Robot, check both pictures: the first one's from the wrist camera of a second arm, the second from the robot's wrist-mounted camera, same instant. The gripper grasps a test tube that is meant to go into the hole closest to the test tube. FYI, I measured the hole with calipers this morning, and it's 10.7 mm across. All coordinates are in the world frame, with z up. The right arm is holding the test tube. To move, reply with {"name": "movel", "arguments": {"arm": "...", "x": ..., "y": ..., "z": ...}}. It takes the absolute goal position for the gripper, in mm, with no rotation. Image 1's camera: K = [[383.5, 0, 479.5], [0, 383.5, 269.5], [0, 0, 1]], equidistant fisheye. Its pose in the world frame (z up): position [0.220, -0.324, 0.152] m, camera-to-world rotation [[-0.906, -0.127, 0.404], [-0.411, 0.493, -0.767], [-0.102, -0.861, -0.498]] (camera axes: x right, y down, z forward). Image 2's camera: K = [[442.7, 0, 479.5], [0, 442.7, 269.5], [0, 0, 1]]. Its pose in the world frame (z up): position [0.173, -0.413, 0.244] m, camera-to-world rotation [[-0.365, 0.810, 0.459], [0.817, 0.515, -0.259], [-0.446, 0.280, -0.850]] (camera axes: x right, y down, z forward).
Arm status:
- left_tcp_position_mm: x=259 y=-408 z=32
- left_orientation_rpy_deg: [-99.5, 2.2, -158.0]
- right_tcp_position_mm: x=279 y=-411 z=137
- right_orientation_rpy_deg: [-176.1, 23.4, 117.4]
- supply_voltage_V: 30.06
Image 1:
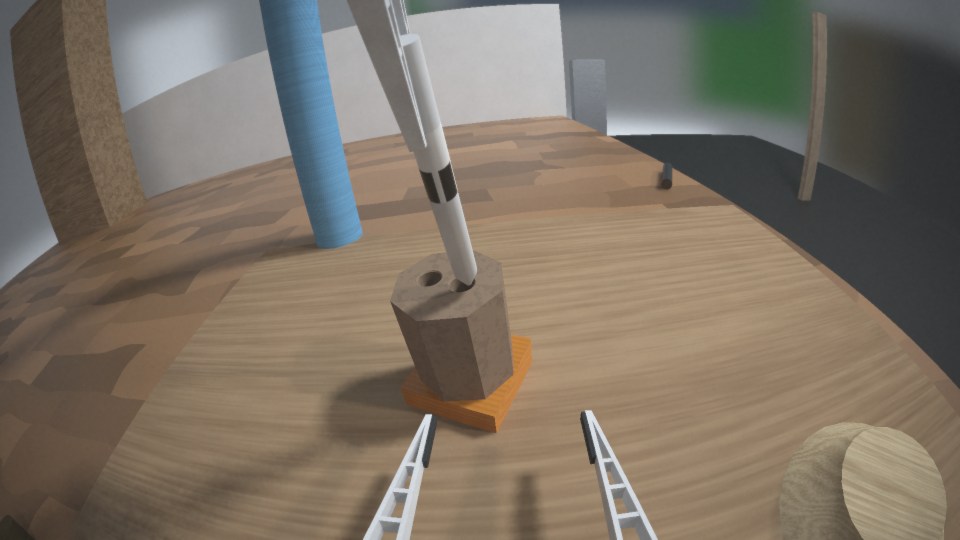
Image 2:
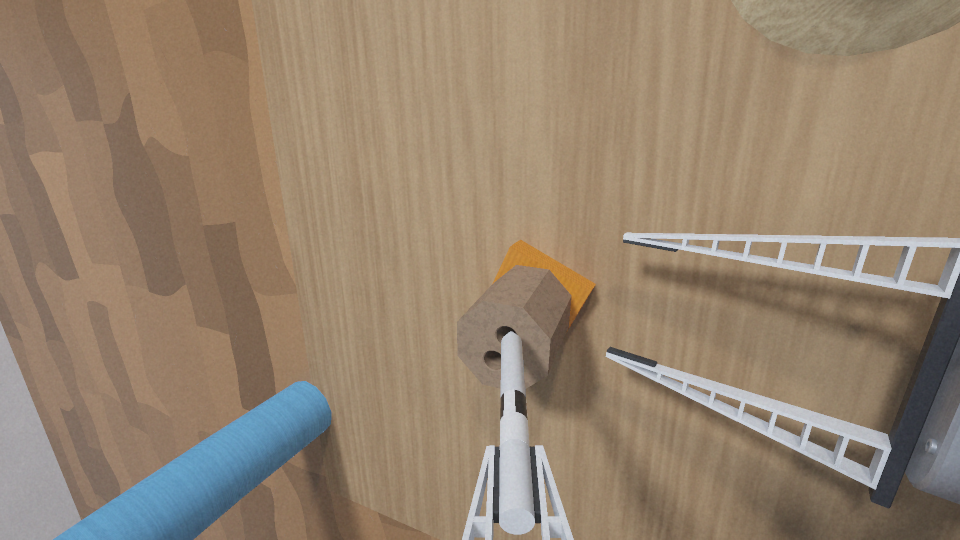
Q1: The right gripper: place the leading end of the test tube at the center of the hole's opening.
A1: {"name": "movel", "arguments": {"arm": "right", "x": 283, "y": -413, "z": 135}}
